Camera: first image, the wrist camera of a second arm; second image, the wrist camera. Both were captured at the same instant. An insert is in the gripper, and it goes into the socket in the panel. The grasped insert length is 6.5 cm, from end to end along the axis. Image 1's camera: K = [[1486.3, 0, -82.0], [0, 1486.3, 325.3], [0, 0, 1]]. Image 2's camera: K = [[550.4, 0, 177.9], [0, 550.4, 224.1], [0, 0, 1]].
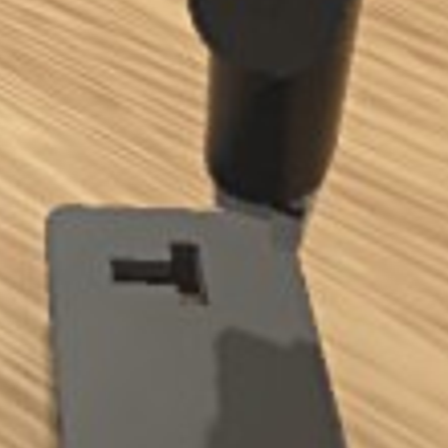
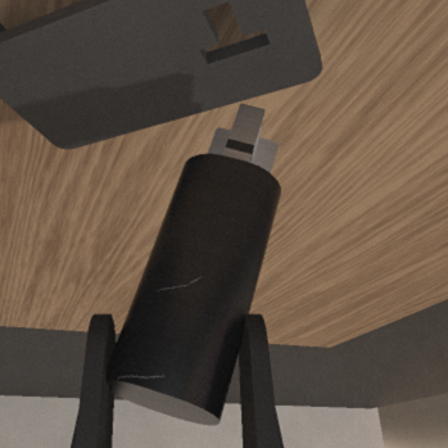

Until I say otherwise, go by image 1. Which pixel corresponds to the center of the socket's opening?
(157,272)
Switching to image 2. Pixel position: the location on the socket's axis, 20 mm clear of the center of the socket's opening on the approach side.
(233,104)
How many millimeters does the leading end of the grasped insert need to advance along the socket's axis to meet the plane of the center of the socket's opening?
15.9 mm
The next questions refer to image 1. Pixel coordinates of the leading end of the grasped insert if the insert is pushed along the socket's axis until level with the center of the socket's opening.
(244,278)
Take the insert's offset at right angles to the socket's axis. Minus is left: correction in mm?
-14.1 mm
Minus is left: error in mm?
14.1 mm
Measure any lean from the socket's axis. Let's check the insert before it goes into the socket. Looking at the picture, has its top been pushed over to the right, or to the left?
Left
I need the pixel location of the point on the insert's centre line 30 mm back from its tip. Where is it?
(277,87)
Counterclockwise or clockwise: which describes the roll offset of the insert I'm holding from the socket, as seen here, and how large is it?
Clockwise, 24°.
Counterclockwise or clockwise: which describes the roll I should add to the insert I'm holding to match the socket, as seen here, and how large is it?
Counterclockwise, 24°.
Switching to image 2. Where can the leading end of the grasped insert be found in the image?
(249,127)
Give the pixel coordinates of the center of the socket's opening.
(227,31)
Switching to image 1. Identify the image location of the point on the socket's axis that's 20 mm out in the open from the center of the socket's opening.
(177,178)
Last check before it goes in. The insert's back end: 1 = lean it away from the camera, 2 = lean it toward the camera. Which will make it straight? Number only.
1
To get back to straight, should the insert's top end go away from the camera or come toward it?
Away
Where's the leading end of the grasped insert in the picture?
(264,205)
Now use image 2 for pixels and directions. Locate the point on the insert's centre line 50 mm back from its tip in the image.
(184,327)
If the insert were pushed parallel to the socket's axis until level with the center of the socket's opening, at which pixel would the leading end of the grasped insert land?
(244,73)
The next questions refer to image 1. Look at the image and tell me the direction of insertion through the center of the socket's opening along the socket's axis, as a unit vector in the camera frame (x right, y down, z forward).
[-0.04, 0.71, 0.70]
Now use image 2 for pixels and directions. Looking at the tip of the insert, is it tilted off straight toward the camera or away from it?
Away
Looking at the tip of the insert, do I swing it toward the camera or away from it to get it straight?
Toward
